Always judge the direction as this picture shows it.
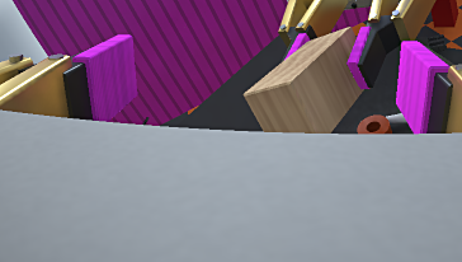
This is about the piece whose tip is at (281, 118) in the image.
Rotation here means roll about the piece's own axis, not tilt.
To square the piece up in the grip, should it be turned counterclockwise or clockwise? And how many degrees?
Clockwise, 12°
